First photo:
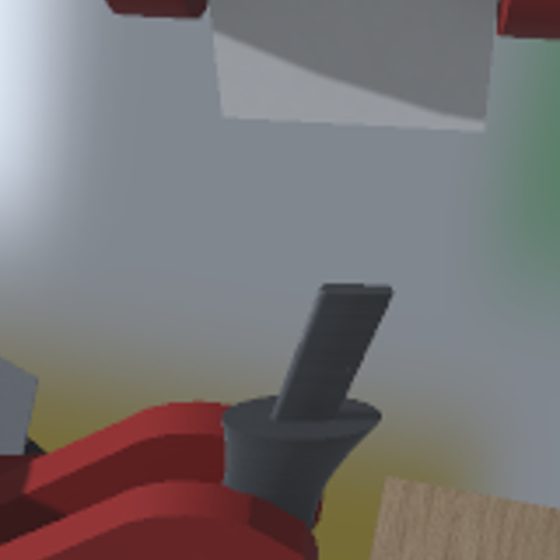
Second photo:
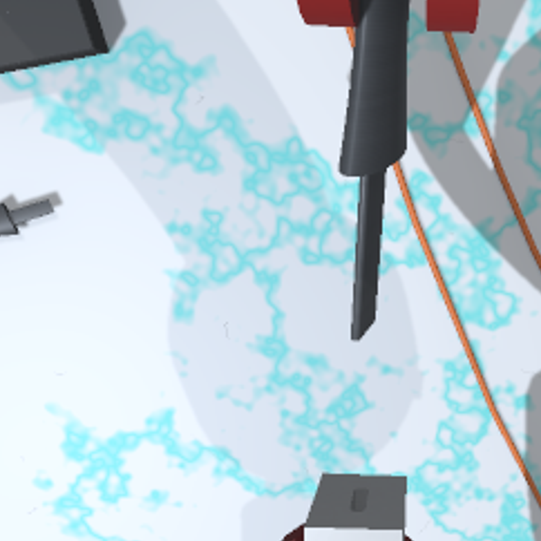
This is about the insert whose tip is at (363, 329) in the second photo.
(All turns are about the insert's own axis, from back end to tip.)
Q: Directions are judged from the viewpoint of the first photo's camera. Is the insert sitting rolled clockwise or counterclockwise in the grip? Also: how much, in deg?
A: 15° counterclockwise
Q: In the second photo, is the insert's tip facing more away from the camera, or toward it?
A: away
